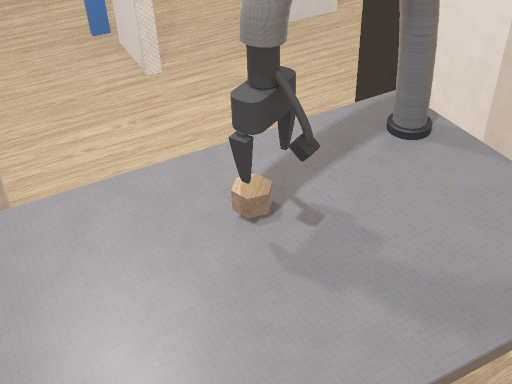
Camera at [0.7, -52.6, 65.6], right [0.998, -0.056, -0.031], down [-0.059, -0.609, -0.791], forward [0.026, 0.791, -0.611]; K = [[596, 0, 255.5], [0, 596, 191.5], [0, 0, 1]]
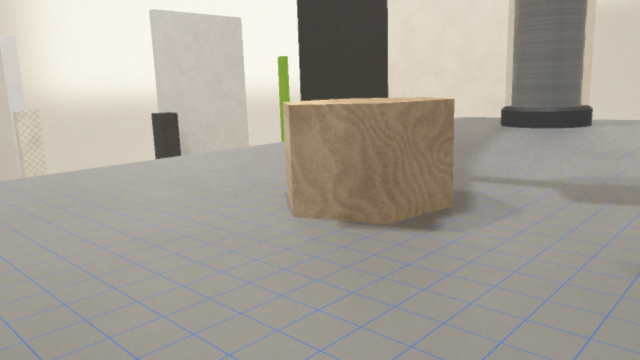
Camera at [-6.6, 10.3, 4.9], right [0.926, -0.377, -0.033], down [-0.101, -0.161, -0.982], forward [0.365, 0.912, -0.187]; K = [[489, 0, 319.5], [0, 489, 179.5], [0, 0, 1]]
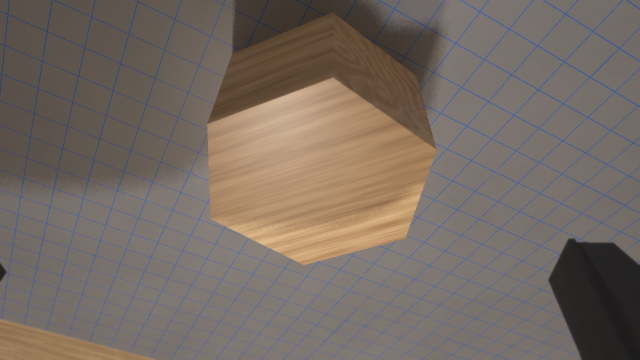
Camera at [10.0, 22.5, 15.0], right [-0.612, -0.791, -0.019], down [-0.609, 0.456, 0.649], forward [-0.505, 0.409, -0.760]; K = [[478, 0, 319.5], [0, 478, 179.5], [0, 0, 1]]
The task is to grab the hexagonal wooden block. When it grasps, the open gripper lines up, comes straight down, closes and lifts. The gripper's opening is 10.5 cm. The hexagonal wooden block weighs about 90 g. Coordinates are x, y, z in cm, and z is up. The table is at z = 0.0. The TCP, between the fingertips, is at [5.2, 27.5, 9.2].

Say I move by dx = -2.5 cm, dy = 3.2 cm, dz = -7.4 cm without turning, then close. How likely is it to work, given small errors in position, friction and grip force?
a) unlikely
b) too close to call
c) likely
c

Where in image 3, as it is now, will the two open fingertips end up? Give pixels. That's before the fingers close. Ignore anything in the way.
[127, 166] and [420, 169]

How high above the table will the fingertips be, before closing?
1.8 cm

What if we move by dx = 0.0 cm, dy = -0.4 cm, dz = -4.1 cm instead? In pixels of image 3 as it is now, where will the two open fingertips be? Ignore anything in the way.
[91, 118] and [514, 122]

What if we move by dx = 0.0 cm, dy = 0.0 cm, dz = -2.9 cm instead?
[60, 157] and [512, 161]

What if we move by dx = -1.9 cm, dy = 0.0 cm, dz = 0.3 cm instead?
[75, 315] and [598, 323]

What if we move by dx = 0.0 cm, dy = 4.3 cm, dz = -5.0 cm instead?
[9, 182] and [355, 186]
